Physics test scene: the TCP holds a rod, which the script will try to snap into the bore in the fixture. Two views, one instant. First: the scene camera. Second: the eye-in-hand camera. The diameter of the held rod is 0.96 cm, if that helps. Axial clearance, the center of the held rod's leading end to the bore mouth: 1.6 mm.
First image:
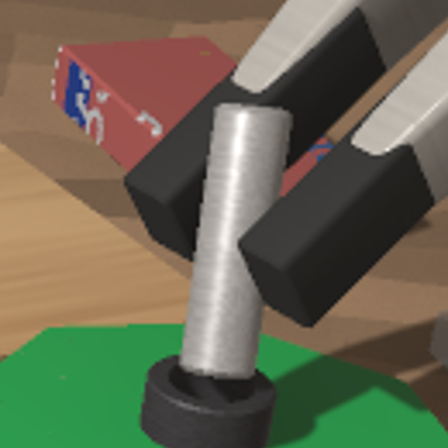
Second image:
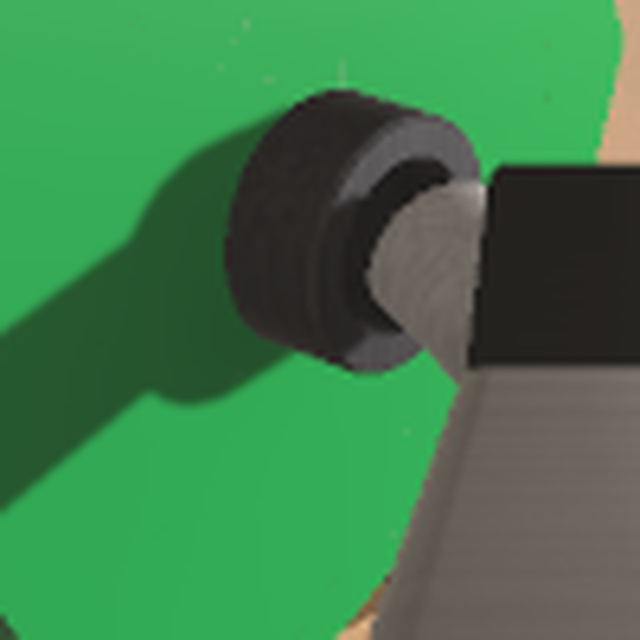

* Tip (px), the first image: (216, 373)
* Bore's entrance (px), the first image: (212, 381)
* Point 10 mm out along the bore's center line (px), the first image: (224, 313)
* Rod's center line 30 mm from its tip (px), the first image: (249, 142)
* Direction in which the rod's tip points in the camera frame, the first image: [-0.11, 0.98, 0.14]
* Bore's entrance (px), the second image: (404, 246)
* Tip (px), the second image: (428, 240)
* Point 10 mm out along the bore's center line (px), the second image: (534, 290)
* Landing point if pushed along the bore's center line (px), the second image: (407, 233)
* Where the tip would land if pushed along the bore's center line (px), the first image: (214, 384)
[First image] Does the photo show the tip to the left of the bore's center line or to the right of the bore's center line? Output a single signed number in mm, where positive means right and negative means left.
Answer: 0.3
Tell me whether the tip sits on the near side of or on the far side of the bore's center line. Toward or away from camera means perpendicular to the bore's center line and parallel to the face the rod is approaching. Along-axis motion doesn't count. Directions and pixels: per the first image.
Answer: Near side
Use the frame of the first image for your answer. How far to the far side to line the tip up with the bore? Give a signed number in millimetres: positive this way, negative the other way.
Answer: 0.8
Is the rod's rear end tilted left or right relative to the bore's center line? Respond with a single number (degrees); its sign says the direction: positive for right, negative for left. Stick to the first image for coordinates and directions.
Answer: -2
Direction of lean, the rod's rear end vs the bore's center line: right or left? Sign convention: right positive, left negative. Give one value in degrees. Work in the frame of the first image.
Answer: -2
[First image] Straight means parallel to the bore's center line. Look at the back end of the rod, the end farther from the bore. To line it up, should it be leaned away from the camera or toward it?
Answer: Toward it
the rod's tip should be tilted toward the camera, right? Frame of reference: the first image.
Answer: no
